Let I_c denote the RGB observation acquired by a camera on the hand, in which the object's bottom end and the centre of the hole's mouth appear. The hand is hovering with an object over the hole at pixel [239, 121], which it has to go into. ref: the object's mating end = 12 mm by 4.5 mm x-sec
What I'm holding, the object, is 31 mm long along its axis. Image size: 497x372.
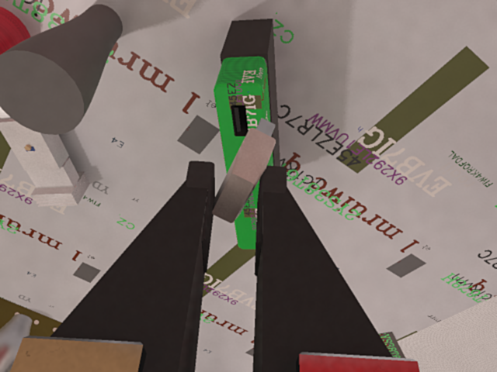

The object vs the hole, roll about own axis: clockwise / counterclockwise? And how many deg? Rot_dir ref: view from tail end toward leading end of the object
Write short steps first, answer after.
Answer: Across its leading end, its midline runs from [253, 133] to [267, 140]
Matched to the hole, that would run from [252, 137] to [267, 137]
So it's rolled about 27° clockwise
Final answer: 27° clockwise
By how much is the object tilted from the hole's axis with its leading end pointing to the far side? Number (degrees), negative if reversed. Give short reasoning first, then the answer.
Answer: If it were straight, the object would be seen about 35° from end-on
It's seen about 30° from end-on
Its tail end leans 35 - 30 = 5° to the near side, so its leading end points to the far side
Final answer: 5
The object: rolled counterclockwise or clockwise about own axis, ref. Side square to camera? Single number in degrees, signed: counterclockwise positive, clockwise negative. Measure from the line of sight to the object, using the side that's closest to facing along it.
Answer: -3
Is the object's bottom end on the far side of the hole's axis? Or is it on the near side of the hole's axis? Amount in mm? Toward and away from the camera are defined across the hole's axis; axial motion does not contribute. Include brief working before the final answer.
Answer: Leading end at [260, 137], hole at [239, 121]
Gap along the axis ≈ 23.3 mm
Pushed straight in, it lands at [265, 96]
Its miss has a component of 28.4 px to the near side
Scale that way ≈ 2.58 px/mm
Offset = 28.4 / 2.58 = 11.0 mm
Final answer: 11.0 mm to the near side
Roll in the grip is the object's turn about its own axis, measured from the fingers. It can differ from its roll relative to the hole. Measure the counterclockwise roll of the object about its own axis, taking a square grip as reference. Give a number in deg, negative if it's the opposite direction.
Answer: -20
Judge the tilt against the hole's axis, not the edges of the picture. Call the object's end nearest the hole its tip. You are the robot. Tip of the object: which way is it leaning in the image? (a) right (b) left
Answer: a
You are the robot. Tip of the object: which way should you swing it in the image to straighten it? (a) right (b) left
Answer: b
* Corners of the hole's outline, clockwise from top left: [230, 105], [245, 104], [249, 136], [234, 136]
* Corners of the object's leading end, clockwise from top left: [261, 117], [276, 124], [258, 156], [245, 149]
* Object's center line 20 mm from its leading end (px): [243, 174]
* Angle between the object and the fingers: 19°
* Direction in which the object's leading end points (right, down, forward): [0.23, -0.55, 0.80]
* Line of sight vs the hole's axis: 33°
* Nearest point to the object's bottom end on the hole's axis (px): [231, 162]
